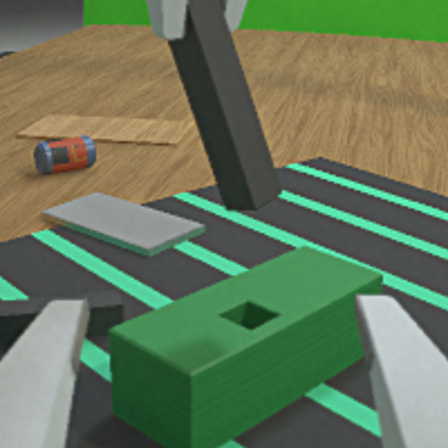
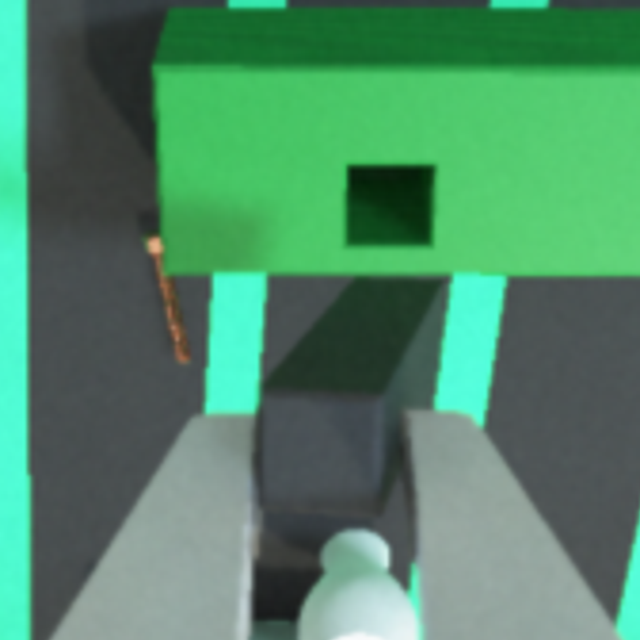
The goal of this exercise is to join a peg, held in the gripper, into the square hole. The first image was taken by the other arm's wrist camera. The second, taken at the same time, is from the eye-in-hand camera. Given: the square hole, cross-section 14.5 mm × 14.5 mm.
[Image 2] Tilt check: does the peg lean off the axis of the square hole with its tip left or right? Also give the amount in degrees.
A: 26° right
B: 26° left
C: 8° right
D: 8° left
C
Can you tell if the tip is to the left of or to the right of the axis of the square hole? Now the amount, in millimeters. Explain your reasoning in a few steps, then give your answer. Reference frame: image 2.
Tip at x=399, y=321, square hole at x=389, y=206
Gap along the axis ≈ 38.0 mm
Pushed straight in, it lands at x=388, y=211
Its miss has a component of 1.0 px left
Scale that way ≈ 6.01 px/mm
Offset = 1.0 / 6.01 = 0.2 mm
Answer: Left, 0.2 mm
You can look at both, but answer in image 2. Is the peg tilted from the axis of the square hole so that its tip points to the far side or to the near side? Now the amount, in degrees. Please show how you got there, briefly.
Tip at x=399, y=321
50 mm back along its center line: x=346, y=408
If it were straight, that would be at x=420, y=531
The difference has a component of 113.8 px to the near side
At about 7.36 px/mm, that's 113.8 / 7.36 = 15.5 mm
Its tail end leans asin(15.5 / 50) = 18° that way, so its tip points to the far side
Answer: Far side, 18°
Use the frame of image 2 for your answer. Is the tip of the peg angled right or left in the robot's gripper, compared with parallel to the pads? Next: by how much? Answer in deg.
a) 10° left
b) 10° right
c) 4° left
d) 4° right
b
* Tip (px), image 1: x=254, y=203
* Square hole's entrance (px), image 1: x=248, y=314
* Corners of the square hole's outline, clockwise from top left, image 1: x=216, y=314, x=247, y=299, x=280, y=314, x=250, y=329
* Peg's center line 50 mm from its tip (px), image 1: x=201, y=45
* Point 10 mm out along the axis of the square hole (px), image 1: x=250, y=286
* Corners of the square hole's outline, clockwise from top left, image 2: x=346, y=166, x=434, y=166, x=430, y=246, x=344, y=245
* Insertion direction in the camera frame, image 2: [0.01, -0.45, 0.89]
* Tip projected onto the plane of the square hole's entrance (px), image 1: x=250, y=315
